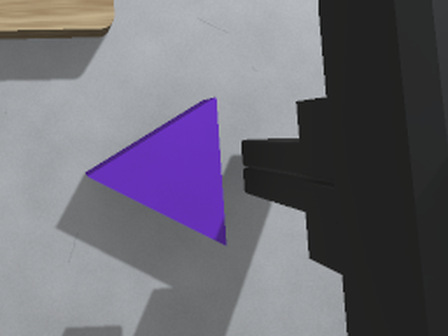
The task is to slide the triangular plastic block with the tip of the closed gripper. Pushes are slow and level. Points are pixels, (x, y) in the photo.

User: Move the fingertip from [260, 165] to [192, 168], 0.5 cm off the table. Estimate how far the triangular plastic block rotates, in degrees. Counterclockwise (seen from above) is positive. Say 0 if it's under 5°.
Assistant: 0
